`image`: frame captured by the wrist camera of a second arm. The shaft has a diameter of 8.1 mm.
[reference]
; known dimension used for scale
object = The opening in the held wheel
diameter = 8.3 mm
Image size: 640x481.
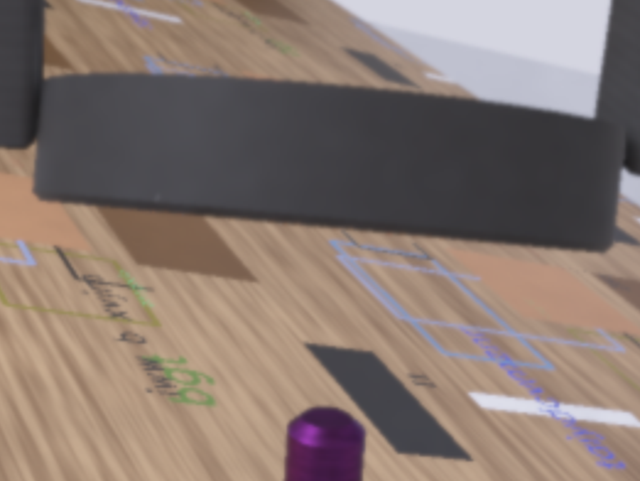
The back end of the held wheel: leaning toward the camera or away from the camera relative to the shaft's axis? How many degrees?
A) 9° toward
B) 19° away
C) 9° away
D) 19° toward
B

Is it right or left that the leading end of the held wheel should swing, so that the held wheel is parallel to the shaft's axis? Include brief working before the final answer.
Leading end at (317, 227)
10 mm back along its center line: (327, 123)
If it were straight, that would be at (323, 126)
The difference has a component of 3.6 px right
At about 10.54 px/mm, that's 3.6 / 10.54 = 0.3 mm
Its back end leans asin(0.3 / 10) = 2° that way, so its leading end points left
Answer: Right

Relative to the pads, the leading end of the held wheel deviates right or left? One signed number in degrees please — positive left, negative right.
+3

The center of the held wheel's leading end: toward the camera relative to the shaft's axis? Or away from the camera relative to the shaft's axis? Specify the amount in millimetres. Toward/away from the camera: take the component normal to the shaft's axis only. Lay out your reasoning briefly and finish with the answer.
Leading end at (317, 227), shaft at (327, 417)
Gap along the axis ≈ 20.5 mm
Pushed straight on, it lands at (305, 418)
Its miss has a component of 3.0 px toward the camera
Scale that way ≈ 4.26 px/mm
Offset = 3.0 / 4.26 = 0.7 mm
Answer: 0.7 mm toward

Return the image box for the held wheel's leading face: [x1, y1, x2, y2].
[31, 200, 611, 254]

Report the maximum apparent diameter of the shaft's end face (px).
52

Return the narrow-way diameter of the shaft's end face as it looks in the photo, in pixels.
22

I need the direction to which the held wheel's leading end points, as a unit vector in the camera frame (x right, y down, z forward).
[-0.09, 0.99, 0.06]
